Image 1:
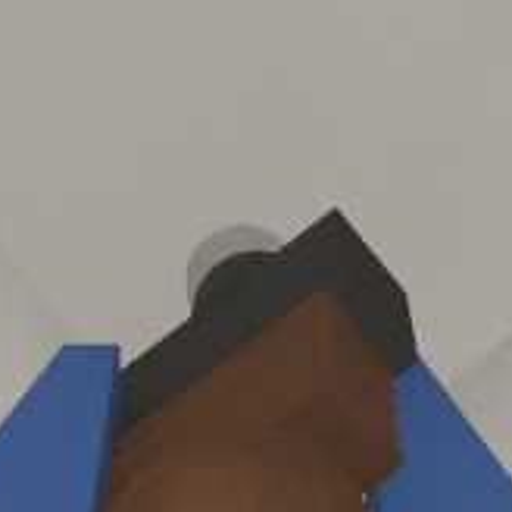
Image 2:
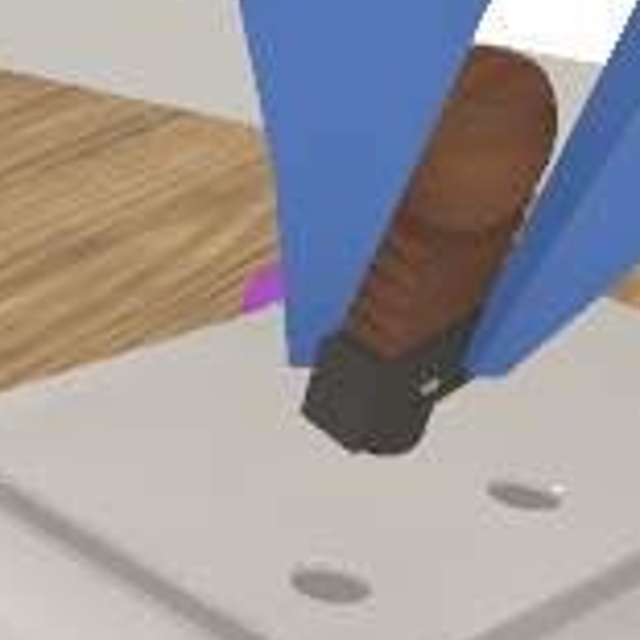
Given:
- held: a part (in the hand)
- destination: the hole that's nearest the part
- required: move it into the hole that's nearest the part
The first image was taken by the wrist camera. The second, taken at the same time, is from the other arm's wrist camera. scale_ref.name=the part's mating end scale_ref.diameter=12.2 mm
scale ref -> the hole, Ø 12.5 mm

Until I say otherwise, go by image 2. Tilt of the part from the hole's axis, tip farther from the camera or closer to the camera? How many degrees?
farther, 17.3°
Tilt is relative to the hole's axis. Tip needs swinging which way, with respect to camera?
Toward the camera.
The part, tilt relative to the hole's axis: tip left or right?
left
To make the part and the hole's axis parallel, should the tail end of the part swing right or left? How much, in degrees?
left, 4.3°
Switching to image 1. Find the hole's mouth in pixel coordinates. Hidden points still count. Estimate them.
[243, 283]
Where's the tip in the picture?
[258, 310]
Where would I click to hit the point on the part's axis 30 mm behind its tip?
[248, 456]
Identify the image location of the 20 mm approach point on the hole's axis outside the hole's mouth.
[239, 291]
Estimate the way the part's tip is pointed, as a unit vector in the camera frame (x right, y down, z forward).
[0.02, -0.34, 0.94]
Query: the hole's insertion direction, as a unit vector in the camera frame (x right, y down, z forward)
[0.01, -0.03, 1.00]
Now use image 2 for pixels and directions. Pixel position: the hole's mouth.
[331, 581]
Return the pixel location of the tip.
[379, 427]
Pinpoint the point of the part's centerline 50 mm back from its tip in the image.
[481, 115]
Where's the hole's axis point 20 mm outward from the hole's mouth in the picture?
[355, 464]
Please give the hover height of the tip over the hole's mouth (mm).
27 mm
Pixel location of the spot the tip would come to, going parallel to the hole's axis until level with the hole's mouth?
[345, 586]
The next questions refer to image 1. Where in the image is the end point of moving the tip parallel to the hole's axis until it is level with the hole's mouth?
[260, 296]
